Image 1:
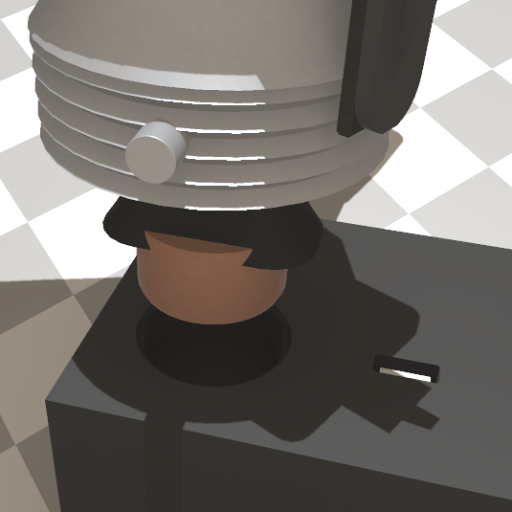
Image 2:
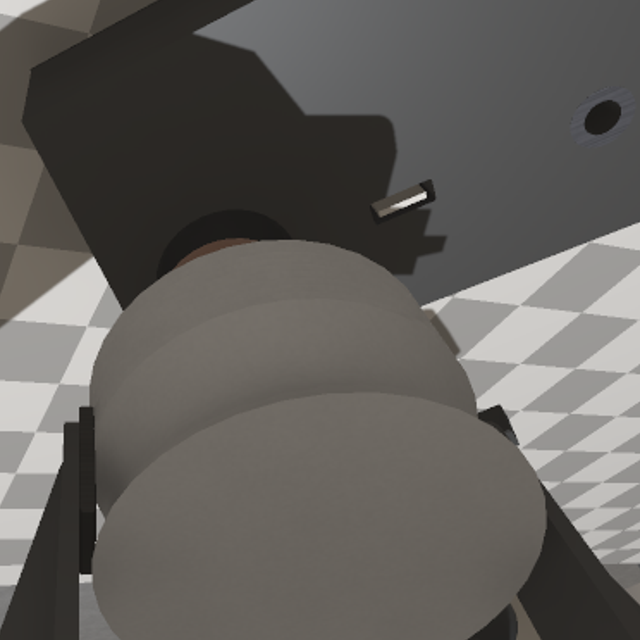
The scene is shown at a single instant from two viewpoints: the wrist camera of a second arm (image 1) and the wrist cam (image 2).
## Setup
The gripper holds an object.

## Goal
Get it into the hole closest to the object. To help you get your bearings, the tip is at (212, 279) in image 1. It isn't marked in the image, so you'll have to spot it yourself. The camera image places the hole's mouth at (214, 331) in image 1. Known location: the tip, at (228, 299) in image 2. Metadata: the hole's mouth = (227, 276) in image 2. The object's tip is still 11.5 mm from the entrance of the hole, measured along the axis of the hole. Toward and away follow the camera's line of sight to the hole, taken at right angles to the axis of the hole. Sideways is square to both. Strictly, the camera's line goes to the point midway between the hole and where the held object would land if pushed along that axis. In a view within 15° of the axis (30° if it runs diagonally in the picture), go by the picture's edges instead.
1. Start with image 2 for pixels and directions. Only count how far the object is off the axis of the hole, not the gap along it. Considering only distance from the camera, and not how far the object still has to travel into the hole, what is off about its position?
It is too close to the camera
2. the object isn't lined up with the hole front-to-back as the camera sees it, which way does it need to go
back, away from the camera
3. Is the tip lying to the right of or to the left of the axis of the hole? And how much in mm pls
left, 1 mm
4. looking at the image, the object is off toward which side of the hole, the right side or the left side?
the left side
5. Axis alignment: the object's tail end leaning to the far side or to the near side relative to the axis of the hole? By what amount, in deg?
0 deg
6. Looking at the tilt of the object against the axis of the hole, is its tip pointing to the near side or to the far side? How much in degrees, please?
0 deg
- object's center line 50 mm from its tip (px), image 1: (218, 21)
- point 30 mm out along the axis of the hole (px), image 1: (217, 202)
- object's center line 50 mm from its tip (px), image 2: (278, 462)
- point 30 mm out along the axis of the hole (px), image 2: (252, 353)
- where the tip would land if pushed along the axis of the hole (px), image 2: (220, 272)
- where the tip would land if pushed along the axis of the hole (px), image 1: (211, 325)
